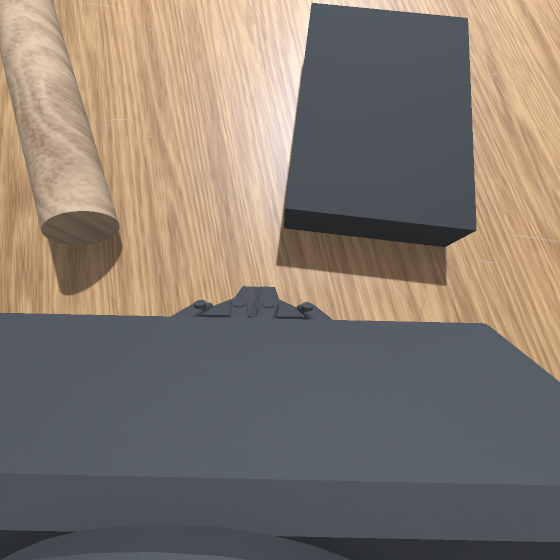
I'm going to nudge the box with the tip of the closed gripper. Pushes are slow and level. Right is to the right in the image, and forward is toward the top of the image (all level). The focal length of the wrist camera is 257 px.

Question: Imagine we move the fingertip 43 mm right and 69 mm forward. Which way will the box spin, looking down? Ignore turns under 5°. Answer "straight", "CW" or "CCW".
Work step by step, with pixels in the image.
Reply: The push goes from (259, 299) to (341, 173).
In the image, it goes mostly up.
The center of mass is at (376, 122). Projected to the push's height, it's at (379, 117).
The push's line passes through the center of mass.
Pushing up, through the center of mass, slides it with almost no turn.
Answer: straight

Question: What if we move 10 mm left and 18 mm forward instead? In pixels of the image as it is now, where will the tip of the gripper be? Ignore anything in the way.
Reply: (240, 264)

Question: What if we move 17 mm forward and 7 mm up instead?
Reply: (258, 263)
